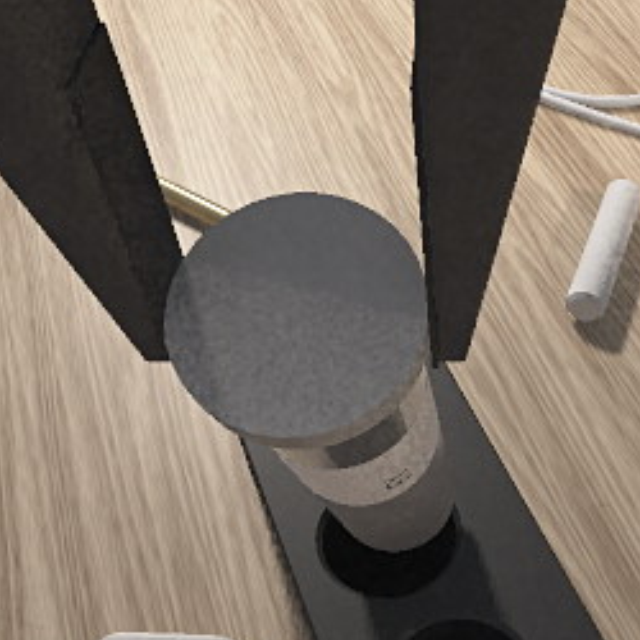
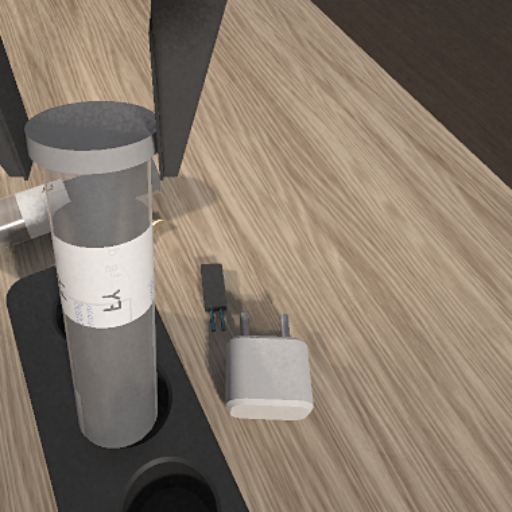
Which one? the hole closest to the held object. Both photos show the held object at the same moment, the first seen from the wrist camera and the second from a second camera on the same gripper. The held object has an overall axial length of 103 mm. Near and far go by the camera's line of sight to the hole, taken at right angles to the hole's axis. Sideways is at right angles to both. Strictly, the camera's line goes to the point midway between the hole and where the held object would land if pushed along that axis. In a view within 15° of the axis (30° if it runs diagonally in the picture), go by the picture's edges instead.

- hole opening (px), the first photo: (389, 532)
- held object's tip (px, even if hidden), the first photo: (396, 492)
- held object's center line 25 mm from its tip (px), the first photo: (381, 465)
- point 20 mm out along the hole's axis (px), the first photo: (380, 481)
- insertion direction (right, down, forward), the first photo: [0.00, 0.64, 0.77]
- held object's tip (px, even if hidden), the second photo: (118, 413)
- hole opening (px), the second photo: (126, 398)
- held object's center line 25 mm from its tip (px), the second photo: (113, 360)
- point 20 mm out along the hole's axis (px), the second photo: (120, 377)
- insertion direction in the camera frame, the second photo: [0.00, 0.64, 0.77]
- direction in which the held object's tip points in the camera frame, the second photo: [-0.02, 0.88, 0.48]
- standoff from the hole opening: 5.6 mm
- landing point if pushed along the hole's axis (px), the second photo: (120, 418)
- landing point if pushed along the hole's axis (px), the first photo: (398, 506)
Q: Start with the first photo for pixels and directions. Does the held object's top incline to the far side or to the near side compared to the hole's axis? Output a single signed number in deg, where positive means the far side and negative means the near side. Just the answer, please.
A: -20.8
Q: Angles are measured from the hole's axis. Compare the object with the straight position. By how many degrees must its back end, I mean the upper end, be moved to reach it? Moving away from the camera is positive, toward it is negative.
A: +20.8°
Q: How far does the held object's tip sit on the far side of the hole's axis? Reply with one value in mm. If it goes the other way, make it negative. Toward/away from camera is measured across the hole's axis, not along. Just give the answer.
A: 6.4
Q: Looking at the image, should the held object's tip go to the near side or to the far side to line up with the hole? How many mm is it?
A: 6.4 mm to the near side
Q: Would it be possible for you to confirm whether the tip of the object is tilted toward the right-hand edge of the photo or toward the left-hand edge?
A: It is tilted toward the right-hand edge.
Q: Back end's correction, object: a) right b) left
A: a
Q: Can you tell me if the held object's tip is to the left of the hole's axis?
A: no
